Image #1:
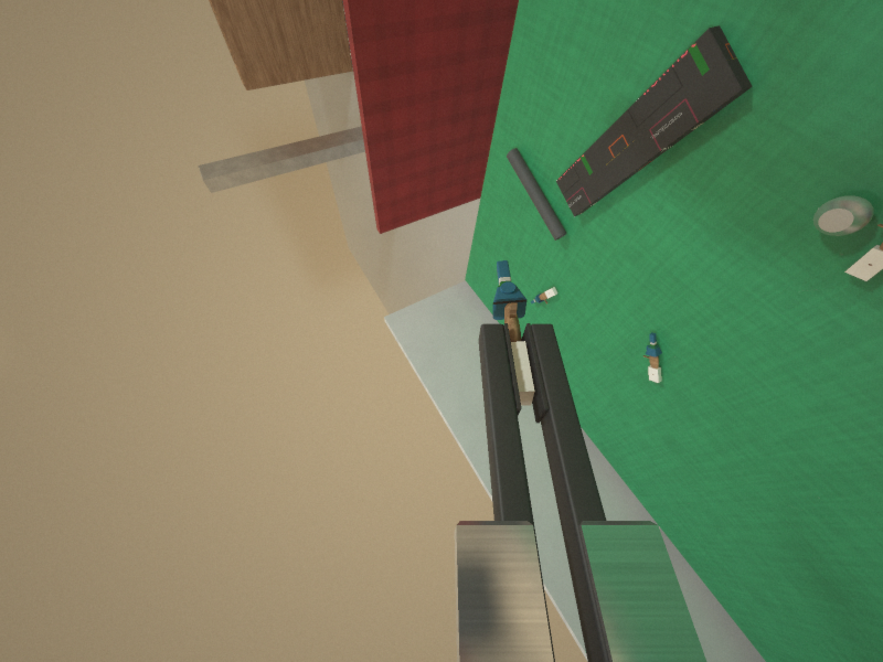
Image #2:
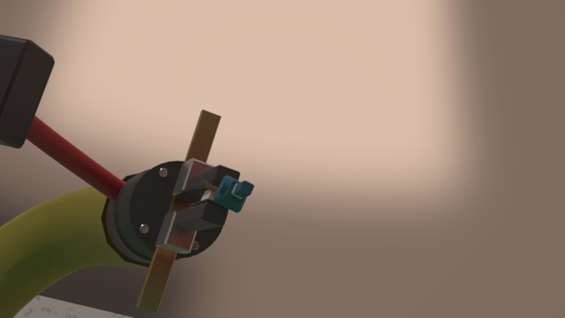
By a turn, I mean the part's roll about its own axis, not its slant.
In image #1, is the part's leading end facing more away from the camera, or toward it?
away
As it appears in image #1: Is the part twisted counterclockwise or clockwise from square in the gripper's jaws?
counterclockwise
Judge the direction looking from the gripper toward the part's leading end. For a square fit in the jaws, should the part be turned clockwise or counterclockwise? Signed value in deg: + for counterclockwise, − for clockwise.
-7.5
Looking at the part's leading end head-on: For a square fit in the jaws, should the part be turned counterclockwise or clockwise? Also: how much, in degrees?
counterclockwise, 7.5°
